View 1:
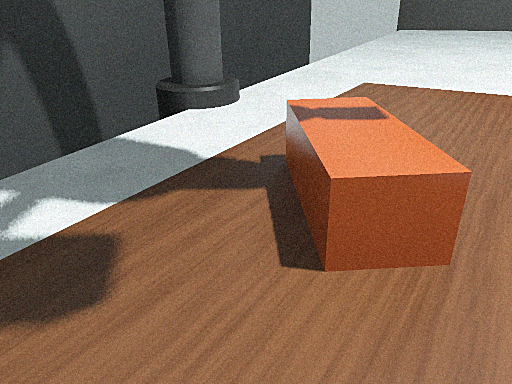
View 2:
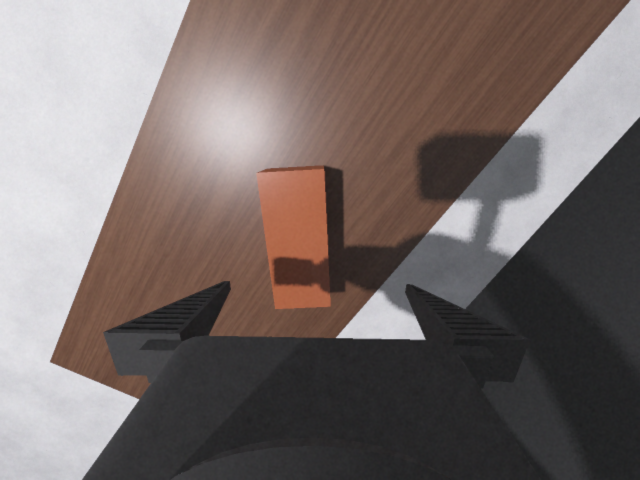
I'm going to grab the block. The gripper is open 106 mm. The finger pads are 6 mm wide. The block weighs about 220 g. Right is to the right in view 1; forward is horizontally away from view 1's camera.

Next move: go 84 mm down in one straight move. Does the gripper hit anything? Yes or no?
No
